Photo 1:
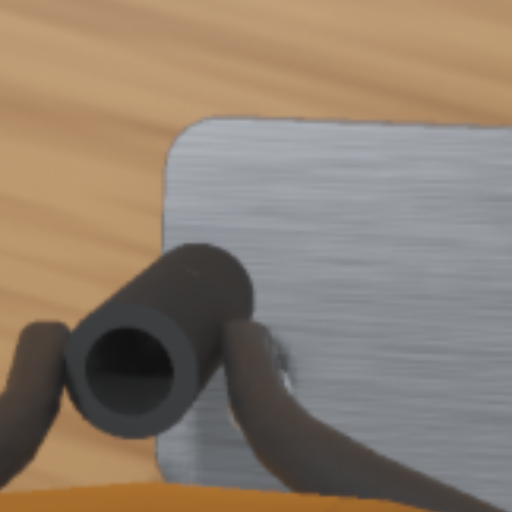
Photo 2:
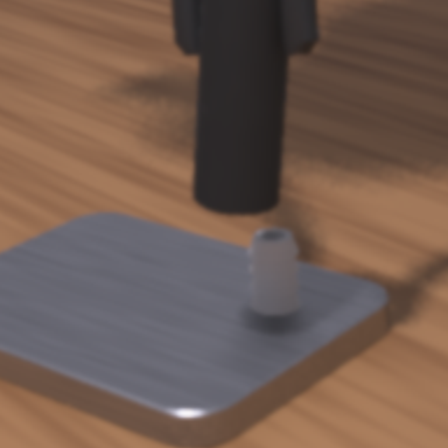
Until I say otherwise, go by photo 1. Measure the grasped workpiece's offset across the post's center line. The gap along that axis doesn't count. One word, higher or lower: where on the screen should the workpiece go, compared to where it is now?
lower
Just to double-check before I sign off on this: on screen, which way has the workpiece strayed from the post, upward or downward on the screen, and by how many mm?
Upward, 18 mm
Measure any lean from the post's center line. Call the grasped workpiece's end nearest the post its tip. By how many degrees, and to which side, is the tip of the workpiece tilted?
6° to the right
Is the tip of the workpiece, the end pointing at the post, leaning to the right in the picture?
Yes
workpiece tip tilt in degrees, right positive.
6
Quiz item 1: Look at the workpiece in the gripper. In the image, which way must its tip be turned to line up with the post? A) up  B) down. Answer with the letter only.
B
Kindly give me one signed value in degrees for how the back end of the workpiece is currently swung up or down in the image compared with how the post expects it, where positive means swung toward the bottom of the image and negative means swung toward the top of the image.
+2°
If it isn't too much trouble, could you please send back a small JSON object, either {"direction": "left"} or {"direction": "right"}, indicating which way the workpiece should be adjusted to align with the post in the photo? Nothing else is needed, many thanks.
{"direction": "right"}
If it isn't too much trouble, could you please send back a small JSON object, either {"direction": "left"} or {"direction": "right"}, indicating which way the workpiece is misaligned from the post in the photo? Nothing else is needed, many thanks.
{"direction": "left"}
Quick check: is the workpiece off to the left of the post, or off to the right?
It's off to the left.
